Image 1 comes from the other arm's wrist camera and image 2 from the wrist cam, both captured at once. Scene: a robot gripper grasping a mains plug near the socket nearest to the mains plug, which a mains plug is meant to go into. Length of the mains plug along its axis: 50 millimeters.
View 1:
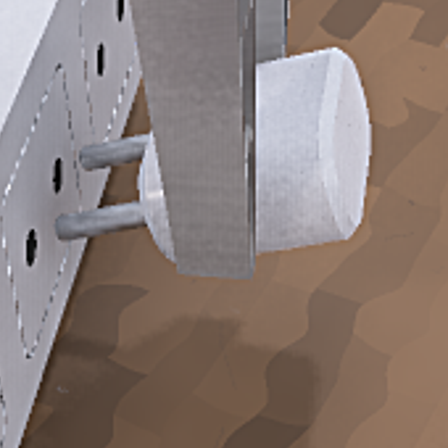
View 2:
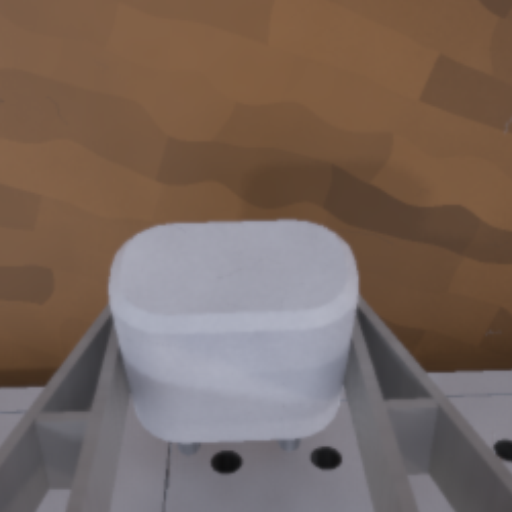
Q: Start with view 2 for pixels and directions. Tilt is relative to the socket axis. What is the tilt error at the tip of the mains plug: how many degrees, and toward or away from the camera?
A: 17° away from the camera
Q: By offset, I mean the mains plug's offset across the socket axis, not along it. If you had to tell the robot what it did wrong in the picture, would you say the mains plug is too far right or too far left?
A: I'd say it's too far left.
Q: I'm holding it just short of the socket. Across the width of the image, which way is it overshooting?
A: To the left.
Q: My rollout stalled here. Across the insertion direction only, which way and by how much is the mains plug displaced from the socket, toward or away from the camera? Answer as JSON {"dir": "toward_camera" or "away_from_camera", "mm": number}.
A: {"dir": "away_from_camera", "mm": 1.4}
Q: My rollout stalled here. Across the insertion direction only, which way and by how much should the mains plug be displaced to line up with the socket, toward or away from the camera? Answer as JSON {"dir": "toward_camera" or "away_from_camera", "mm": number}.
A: {"dir": "toward_camera", "mm": 1.4}
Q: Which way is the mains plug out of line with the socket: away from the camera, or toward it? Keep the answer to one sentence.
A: It is out of line away from the camera.
